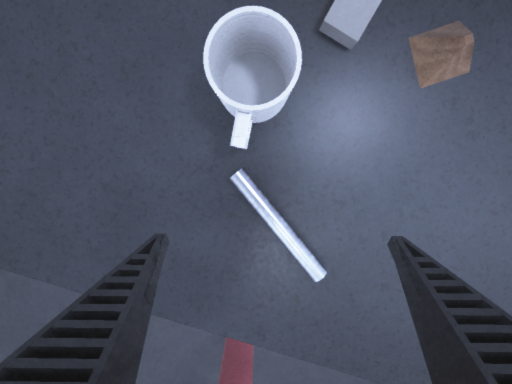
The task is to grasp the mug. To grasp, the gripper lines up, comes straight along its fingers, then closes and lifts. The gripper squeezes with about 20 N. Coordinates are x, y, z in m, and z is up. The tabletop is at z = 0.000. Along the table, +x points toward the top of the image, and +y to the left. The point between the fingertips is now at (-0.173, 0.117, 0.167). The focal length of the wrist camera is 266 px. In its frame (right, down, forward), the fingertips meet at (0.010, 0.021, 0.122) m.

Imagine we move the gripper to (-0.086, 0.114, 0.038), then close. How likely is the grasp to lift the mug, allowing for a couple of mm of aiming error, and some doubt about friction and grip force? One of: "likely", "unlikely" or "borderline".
borderline

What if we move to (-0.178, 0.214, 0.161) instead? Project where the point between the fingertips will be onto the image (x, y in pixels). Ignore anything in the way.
(78, 244)

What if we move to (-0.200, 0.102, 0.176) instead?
(314, 304)

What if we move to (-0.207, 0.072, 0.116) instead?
(339, 264)

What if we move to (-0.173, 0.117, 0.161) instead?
(277, 234)
